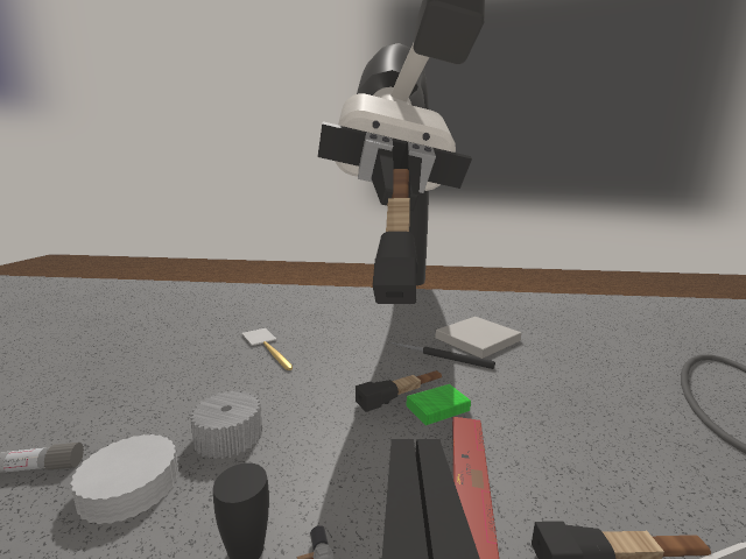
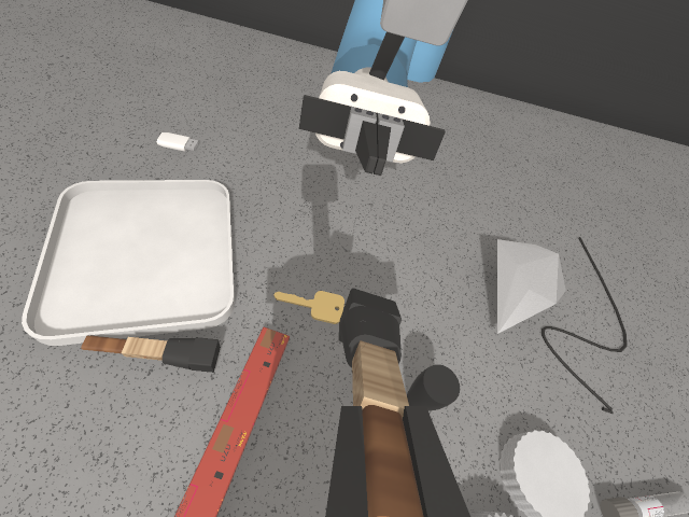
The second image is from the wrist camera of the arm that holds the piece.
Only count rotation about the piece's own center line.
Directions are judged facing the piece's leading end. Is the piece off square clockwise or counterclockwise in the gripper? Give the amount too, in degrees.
18.5 degrees counterclockwise
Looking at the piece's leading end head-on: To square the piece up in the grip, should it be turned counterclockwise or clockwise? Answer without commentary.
Clockwise
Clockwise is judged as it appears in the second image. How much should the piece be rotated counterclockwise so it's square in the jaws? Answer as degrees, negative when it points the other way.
18.5
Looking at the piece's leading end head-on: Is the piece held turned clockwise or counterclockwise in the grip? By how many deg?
18.5 degrees counterclockwise
